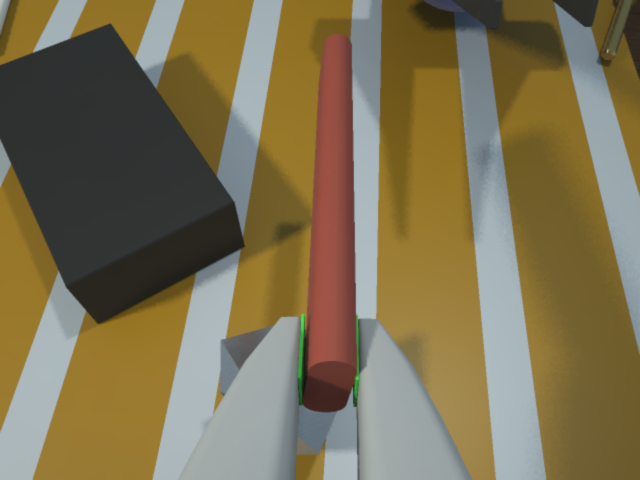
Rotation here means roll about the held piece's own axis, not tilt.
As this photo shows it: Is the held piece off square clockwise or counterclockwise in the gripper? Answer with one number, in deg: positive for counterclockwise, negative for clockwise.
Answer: -6

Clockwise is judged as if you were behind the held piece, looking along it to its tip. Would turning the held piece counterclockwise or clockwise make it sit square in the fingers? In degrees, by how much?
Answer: Counterclockwise, 6 degrees

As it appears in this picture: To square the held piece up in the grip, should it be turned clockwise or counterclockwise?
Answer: Counterclockwise

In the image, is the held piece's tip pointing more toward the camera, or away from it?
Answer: Away
